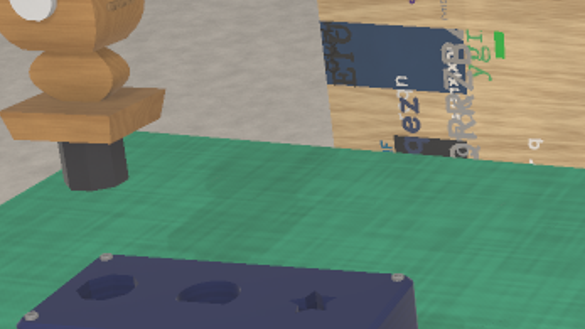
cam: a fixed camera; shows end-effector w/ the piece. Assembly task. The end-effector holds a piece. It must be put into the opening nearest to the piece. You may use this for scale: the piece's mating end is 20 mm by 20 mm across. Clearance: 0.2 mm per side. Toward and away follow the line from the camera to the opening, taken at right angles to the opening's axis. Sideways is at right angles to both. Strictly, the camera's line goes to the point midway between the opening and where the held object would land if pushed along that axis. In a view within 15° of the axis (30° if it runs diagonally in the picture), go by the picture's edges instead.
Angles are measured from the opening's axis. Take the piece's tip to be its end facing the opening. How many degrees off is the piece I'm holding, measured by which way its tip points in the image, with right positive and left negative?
-2°
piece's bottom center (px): [97, 182]
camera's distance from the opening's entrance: 57.7 cm
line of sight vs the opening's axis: 66°
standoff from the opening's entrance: 0.0424 m
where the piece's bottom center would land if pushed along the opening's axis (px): [117, 290]
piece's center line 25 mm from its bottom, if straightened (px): [84, 115]
